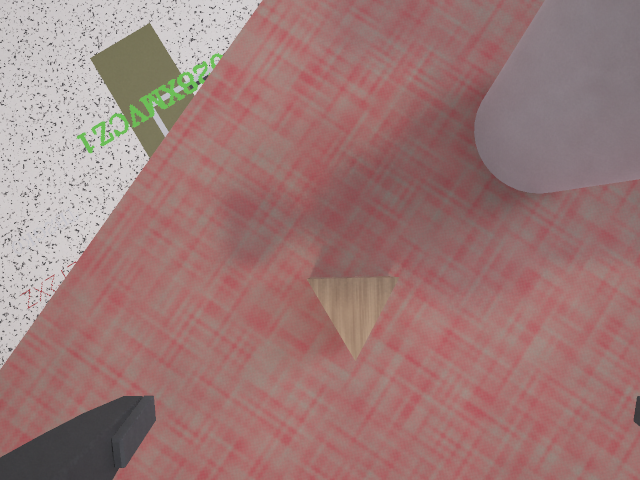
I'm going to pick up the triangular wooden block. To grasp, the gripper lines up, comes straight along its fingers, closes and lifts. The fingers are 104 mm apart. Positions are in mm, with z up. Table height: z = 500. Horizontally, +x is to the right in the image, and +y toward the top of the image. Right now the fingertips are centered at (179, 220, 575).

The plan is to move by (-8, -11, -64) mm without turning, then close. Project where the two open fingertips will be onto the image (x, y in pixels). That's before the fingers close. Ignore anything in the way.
(202, 380) and (483, 380)

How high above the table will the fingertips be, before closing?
11 mm

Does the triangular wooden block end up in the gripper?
No

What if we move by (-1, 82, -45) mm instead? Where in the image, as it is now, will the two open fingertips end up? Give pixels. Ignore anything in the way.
(212, 118) and (518, 116)

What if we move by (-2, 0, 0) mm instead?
(146, 407) and (624, 407)
